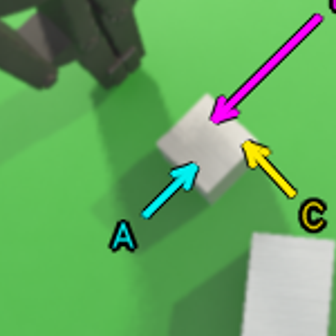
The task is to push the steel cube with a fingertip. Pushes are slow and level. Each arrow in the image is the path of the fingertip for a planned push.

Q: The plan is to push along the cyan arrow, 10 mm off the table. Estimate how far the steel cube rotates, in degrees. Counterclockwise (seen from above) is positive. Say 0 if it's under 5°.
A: 0
